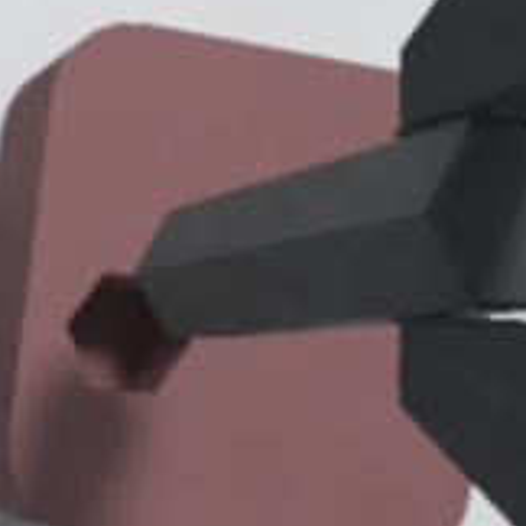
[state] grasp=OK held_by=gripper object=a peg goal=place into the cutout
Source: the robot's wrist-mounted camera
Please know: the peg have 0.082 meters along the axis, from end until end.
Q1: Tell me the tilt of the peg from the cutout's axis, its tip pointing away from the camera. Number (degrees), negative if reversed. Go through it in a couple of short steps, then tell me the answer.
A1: Tip at [202, 274]
50 mm back along its center line: [367, 242]
If it were straight, that would be at [363, 239]
The difference has a component of 3.6 px farther from the camera
At about 9.79 px/mm, that's 3.6 / 9.79 = 0.4 mm
Its back end leans asin(0.4 / 50) = 0° that way
=> 0

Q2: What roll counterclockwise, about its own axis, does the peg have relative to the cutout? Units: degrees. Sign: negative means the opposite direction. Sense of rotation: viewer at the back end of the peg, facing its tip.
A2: 8

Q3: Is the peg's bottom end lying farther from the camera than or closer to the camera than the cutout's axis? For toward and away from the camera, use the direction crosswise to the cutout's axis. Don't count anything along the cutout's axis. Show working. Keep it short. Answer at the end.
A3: Tip at [202, 274], cutout at [129, 333]
Gap along the axis ≈ 30.3 mm
Pushed straight in, it lands at [133, 288]
Its miss has a component of 11.7 px farther from the camera
Scale that way ≈ 7.19 px/mm
Offset = 11.7 / 7.19 = 1.6 mm
=> Farther
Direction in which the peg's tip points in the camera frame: [-0.31, 0.05, 0.95]
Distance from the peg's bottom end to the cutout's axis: 6.1 mm
